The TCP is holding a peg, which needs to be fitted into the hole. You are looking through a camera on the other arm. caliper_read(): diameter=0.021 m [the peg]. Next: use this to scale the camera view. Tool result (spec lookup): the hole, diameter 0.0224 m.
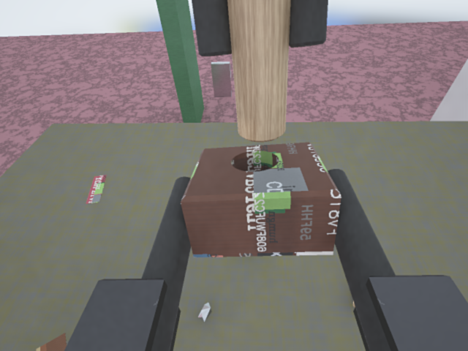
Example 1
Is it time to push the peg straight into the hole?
Not yet. Tilt the peg's rear end 7.1° further from the camera, pivoting on its tip. Move the peg 3.7 mm to the left and 2.2 mm nearer to the camera. Then guide it straight in.

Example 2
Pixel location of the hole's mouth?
[254, 160]

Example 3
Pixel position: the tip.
[261, 132]

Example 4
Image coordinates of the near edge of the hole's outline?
[255, 171]

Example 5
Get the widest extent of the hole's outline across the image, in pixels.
48 px

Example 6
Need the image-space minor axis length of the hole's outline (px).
21 px

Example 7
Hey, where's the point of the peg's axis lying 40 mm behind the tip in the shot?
[259, 30]

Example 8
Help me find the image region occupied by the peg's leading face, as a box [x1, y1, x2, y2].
[241, 123, 281, 142]

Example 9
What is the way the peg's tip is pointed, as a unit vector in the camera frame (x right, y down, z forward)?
[0.08, 0.80, 0.59]

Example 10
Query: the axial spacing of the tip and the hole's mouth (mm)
12.7 mm

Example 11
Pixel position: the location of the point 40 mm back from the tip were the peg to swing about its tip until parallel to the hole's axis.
[257, 30]
